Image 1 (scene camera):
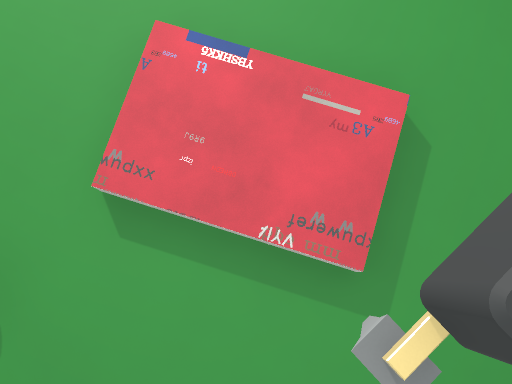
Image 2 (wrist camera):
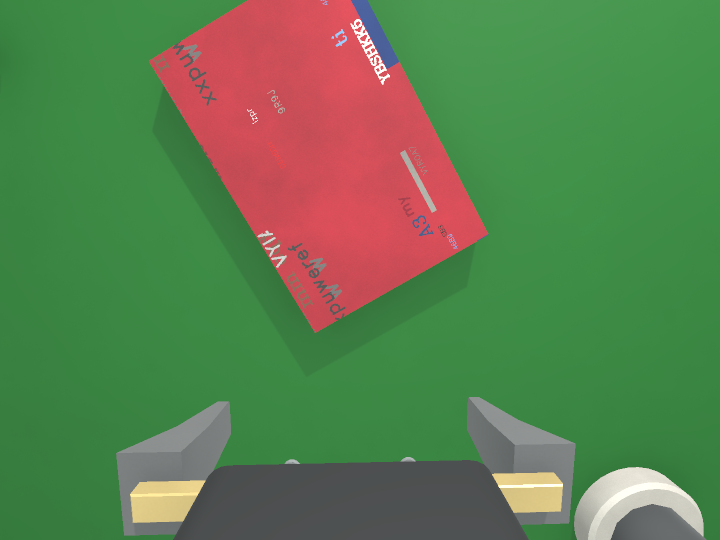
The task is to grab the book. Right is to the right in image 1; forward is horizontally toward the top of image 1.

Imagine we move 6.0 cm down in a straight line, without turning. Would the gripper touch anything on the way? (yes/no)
no
